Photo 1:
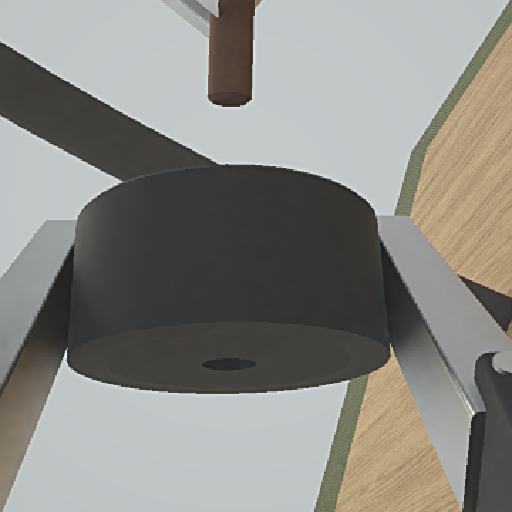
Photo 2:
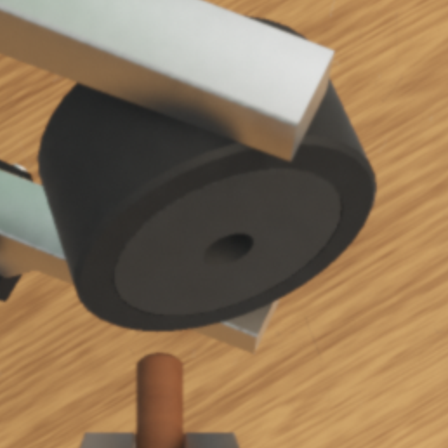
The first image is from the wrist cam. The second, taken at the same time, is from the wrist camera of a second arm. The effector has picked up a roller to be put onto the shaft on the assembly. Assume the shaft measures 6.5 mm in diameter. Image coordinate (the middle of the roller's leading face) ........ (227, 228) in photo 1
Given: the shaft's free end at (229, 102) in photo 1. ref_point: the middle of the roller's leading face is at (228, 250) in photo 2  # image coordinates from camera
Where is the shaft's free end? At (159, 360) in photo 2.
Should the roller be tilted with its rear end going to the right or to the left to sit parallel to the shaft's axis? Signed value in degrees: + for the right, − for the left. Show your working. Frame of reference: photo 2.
Leading end at (228, 250)
20 mm back along its center line: (186, 143)
If it were straight, that would be at (225, 134)
The difference has a component of 38.8 px to the left
At about 6.54 px/mm, that's 38.8 / 6.54 = 5.9 mm
Its rear end leans asin(5.9 / 20) = 17° that way, so its leading end points to the right
=> 17
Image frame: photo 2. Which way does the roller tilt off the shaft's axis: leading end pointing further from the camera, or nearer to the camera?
Nearer
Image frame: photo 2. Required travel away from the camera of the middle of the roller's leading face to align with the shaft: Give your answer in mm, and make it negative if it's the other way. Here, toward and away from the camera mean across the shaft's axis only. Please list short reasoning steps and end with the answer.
Photo 2: leading end at (228, 250), shaft at (159, 360)
Photo 1: leading end at (227, 228), shaft at (229, 102)
Let g be the gap along the axis, d the offset away from photo 2's camera, and s the offset to the right in photo 2
s ≈ 10.0 mm
In photo 2 it looks 16.0 mm out along the axis: 0.92 g - 0.4 d + 0.02 s = 16.0
In photo 1 it looks 0.3 mm across the axis (right is positive): 1.0 d - 0.03 s = 0.3
Solving: g = 17.4 mm, d = 0.6 mm
=> -0.6
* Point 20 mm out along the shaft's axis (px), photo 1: (224, 239)
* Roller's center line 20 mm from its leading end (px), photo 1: (228, 355)
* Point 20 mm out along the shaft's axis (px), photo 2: (159, 234)
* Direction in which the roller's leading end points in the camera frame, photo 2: [0.30, 0.89, -0.35]
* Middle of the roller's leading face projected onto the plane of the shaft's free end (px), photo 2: (231, 360)
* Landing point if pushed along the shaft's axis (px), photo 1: (230, 118)
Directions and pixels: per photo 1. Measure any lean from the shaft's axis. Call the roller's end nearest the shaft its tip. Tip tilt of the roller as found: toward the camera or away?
As found, the tip is tilted 17° away from the camera.
